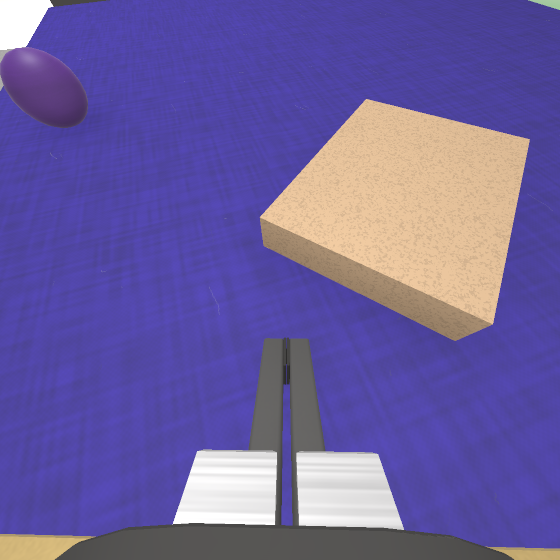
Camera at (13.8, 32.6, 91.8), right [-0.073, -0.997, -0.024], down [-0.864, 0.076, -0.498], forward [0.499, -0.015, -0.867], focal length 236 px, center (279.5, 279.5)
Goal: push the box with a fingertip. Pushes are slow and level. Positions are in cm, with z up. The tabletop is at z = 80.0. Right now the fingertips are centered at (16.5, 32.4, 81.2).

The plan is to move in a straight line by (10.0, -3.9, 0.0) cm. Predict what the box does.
It slides, and turns clockwise by about 20° (seen from above).
